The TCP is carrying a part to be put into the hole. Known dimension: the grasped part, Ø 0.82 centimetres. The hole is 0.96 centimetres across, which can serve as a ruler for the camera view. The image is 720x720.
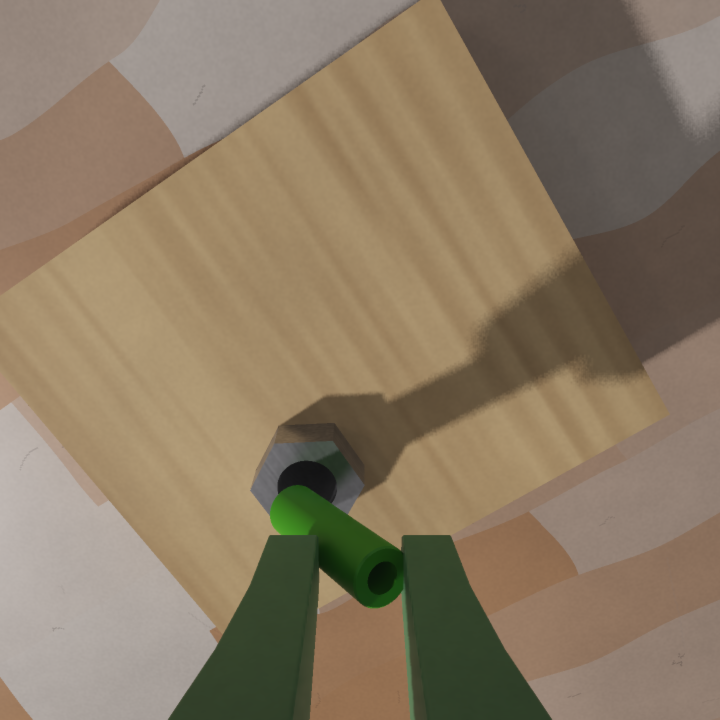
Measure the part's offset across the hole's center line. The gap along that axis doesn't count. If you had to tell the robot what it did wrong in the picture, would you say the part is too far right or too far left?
I'd say it's too far left.
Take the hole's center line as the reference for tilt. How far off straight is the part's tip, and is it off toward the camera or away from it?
14°, away from the camera
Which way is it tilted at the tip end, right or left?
left
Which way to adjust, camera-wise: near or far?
Near.
